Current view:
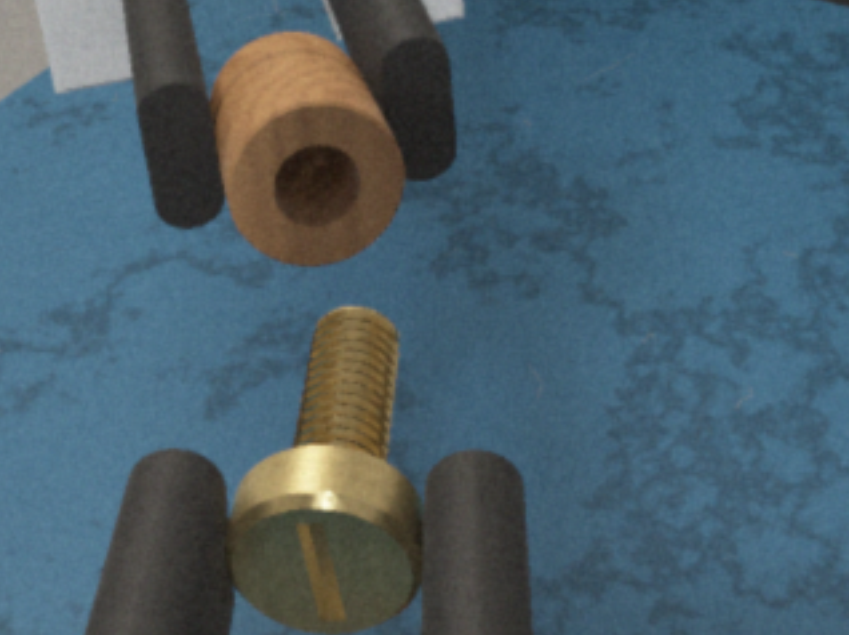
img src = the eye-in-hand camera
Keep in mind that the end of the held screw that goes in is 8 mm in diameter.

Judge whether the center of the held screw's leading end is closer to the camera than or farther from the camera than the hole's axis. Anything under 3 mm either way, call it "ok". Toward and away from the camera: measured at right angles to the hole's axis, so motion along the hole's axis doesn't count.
farther
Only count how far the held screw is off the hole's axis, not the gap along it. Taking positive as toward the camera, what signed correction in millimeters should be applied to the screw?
+4.8 mm
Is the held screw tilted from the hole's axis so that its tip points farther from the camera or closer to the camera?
closer
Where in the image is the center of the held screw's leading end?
(356, 338)
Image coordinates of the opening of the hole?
(317, 186)
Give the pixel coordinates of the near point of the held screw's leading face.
(342, 305)
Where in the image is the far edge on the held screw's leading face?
(370, 369)
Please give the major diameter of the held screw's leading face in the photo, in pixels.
86
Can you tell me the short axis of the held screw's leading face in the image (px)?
65
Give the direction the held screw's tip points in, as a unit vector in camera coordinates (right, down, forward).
[0.07, -0.47, 0.88]
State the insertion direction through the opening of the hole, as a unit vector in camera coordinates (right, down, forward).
[-0.20, -0.25, 0.95]
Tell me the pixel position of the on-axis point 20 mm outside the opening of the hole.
(349, 273)
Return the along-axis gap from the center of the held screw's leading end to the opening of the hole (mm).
22.8
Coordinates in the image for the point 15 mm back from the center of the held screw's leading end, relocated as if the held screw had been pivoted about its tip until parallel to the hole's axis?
(388, 428)
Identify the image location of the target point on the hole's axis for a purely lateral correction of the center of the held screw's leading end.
(354, 287)
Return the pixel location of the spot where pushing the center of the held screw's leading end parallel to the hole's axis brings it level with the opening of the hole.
(319, 230)
